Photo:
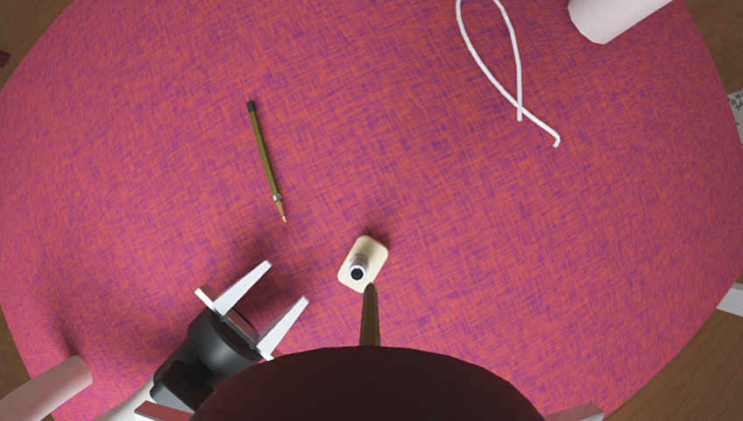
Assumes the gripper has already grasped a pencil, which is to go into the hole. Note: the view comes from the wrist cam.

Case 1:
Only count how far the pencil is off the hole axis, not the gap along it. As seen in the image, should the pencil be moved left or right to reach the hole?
Left
